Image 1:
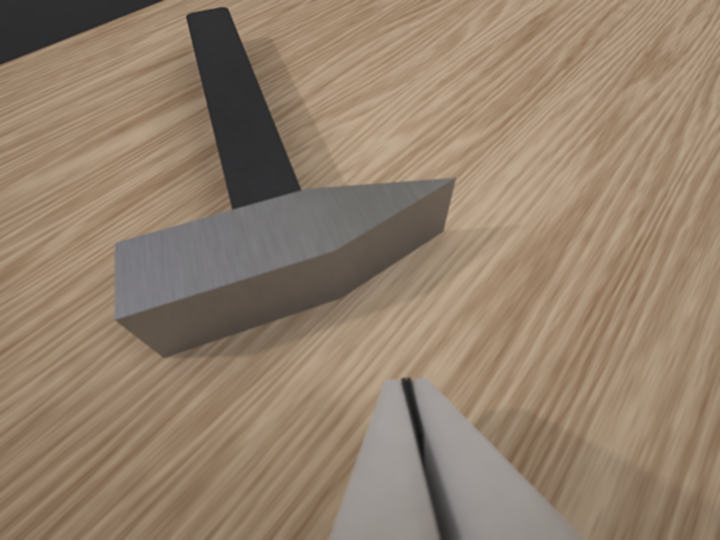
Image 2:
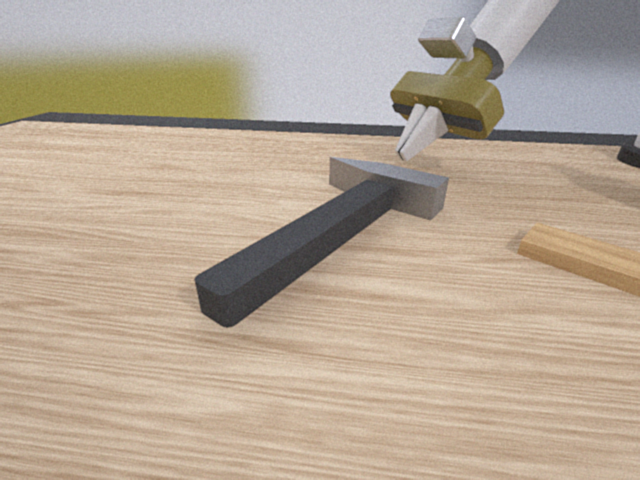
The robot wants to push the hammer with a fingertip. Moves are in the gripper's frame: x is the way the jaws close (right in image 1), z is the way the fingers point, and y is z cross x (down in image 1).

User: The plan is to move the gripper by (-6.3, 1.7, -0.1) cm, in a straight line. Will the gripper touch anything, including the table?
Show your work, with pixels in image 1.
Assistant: Path of the gripper's tip: (406, 402) to (187, 464)
Height above the table: 2.5 cm to 1.3 cm
Nothing is in the way.
Answer: No

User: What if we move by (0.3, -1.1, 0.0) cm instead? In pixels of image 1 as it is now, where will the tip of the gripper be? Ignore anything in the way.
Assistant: (415, 365)

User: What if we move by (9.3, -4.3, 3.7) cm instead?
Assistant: (664, 215)

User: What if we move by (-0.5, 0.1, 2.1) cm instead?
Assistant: (384, 368)

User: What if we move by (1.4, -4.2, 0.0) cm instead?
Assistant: (460, 249)
